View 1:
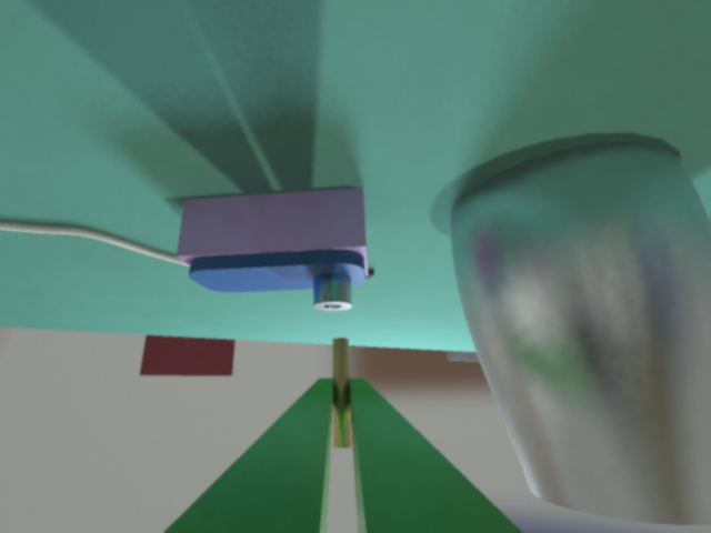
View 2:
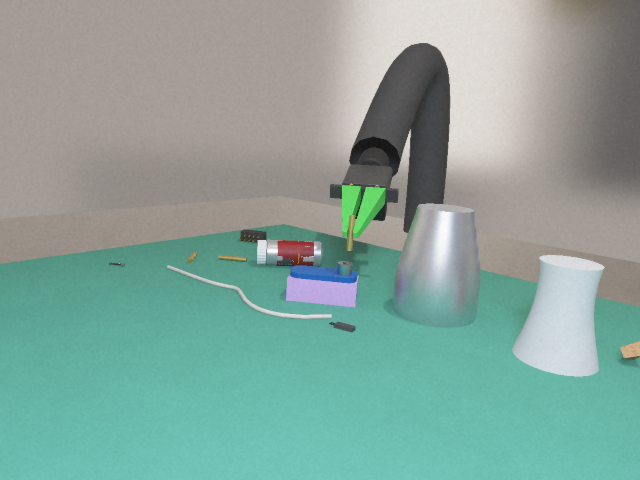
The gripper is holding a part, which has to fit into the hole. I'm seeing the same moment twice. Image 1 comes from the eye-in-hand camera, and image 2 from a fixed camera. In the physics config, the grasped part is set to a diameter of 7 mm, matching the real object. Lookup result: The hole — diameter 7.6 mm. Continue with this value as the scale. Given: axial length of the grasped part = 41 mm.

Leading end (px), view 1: (340, 339)
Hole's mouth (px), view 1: (332, 306)
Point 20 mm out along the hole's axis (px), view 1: (332, 352)
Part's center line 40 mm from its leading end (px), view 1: (342, 443)
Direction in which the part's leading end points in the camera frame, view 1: [-0.02, -0.91, 0.41]
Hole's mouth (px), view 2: (345, 263)
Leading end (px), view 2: (349, 250)
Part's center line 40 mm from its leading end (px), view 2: (352, 216)
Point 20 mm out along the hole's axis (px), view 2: (346, 246)
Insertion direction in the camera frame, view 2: [-0.06, 0.97, 0.22]
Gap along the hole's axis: 1.5 cm
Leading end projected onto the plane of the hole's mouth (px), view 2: (348, 262)
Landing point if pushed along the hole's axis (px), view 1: (339, 305)
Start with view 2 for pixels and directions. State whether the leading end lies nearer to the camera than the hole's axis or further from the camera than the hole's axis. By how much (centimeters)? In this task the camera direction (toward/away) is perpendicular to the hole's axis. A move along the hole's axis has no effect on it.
Further, 0.2 cm
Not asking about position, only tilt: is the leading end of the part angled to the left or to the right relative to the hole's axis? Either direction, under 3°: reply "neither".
neither
